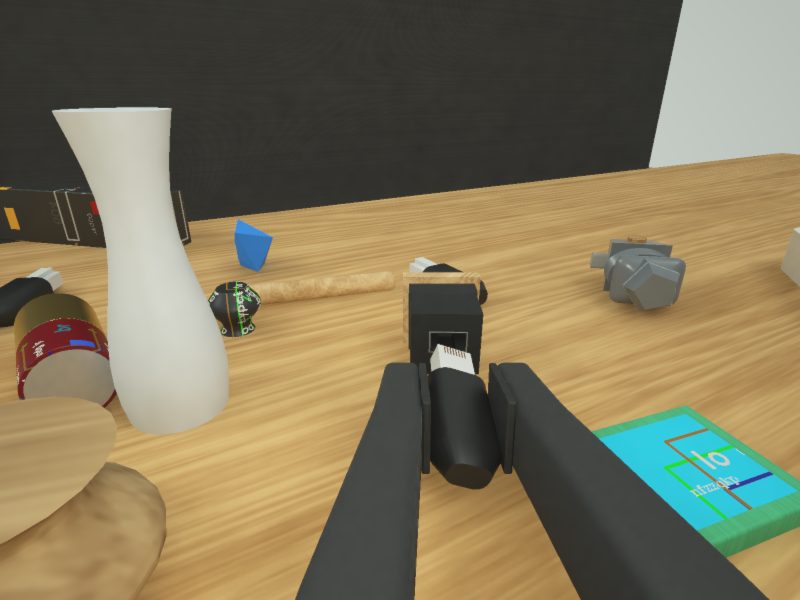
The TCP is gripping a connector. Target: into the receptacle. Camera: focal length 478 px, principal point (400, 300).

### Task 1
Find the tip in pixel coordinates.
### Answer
(450, 356)

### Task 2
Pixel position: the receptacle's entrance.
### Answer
(448, 342)

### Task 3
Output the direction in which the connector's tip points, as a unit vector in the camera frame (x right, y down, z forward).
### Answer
[0.00, -0.49, 0.87]

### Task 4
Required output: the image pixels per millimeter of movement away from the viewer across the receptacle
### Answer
2.5

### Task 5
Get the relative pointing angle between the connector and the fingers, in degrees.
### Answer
16°

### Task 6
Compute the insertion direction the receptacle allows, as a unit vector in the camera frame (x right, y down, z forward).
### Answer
[0.01, -0.41, 0.91]

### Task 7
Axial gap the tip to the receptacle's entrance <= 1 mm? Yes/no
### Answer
no

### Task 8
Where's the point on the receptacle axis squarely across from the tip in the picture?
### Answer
(449, 352)

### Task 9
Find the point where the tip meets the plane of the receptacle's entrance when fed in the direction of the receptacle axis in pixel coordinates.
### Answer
(448, 346)

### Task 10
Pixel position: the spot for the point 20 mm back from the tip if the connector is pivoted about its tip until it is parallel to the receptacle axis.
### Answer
(455, 391)

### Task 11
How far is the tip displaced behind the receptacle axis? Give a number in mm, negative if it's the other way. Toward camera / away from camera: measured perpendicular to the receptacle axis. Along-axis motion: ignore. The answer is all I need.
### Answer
1.6

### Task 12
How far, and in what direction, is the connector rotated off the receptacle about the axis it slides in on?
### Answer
20 degrees clockwise

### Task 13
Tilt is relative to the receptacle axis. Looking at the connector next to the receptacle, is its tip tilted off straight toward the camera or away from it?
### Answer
Its tip is tilted off toward the camera.

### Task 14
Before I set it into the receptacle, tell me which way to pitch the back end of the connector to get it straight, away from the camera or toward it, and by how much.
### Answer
Toward the camera by 6°
